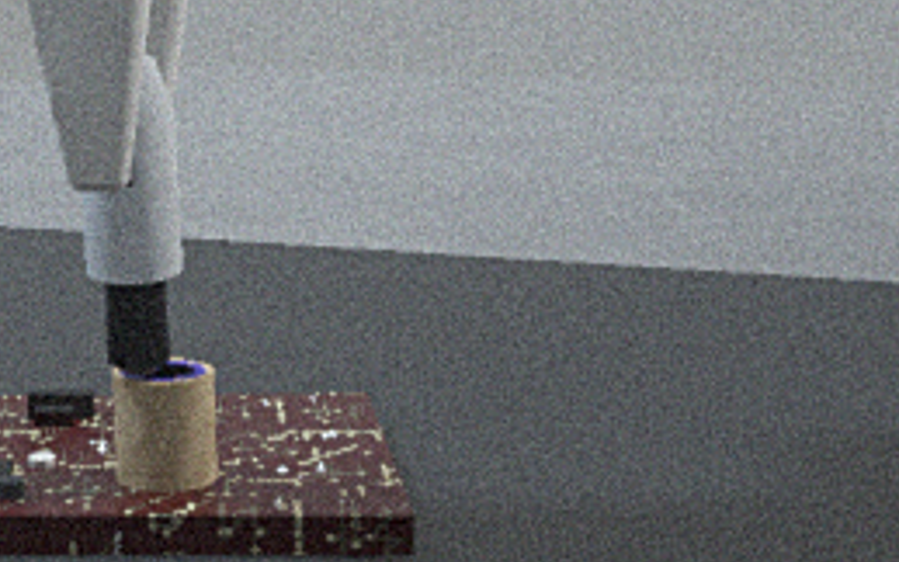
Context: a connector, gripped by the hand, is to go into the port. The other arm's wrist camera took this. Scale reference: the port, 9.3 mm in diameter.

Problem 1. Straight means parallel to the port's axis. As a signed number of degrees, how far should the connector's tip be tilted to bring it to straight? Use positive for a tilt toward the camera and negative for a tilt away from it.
+8°
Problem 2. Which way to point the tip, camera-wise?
Toward the camera.
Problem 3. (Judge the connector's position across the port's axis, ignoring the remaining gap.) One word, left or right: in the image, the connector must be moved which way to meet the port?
right
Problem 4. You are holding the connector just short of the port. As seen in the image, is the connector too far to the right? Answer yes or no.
No
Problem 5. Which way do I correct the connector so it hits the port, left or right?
right
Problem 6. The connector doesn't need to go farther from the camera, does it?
Yes, it does.
